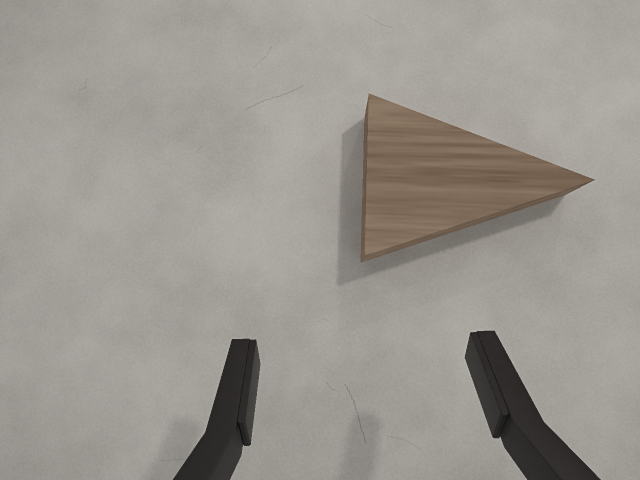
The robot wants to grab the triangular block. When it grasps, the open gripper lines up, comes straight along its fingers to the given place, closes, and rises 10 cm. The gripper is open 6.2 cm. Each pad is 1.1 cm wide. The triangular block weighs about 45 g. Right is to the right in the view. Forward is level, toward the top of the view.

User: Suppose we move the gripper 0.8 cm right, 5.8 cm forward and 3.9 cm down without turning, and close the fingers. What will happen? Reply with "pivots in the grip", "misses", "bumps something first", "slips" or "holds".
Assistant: bumps something first

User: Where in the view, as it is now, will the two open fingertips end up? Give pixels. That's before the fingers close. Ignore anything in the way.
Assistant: [295, 197] and [447, 191]

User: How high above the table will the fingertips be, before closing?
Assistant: 2.3 cm

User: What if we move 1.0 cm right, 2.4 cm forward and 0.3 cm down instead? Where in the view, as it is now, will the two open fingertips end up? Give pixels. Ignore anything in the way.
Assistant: [292, 272] and [490, 265]

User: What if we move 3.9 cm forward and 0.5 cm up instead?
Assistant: [259, 218] and [464, 211]

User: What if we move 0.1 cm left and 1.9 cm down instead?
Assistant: [264, 346] and [446, 340]

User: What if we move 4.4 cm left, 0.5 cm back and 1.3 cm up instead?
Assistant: [90, 374] and [318, 366]

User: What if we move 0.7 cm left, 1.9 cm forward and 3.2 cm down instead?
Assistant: [255, 293] and [420, 287]

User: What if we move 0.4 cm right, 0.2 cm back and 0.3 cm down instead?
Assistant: [273, 355] and [477, 349]

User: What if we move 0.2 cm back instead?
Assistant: [258, 359] and [467, 352]
